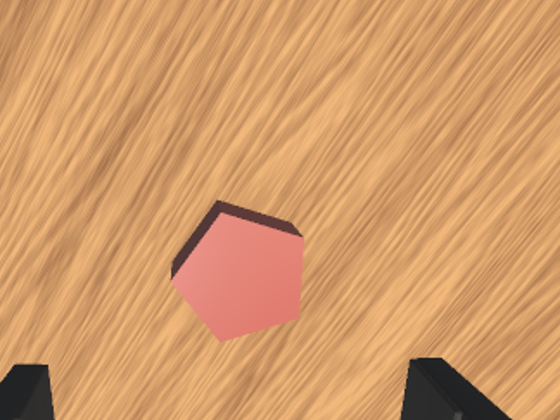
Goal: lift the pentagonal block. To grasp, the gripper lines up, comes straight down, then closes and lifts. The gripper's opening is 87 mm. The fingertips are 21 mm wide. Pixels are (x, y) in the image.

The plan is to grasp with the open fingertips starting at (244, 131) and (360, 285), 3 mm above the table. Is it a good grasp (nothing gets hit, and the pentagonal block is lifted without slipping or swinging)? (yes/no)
no
